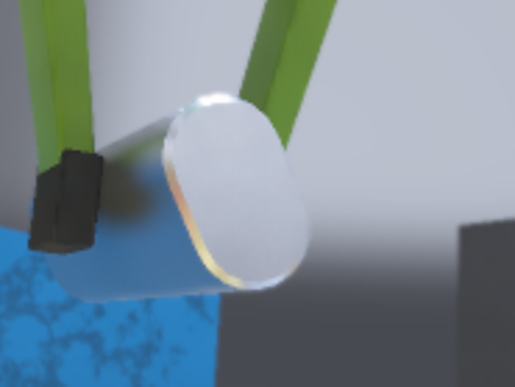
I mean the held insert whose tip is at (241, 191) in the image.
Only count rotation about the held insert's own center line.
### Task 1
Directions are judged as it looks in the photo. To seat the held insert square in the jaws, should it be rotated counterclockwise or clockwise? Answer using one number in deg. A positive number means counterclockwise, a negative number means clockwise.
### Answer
-31
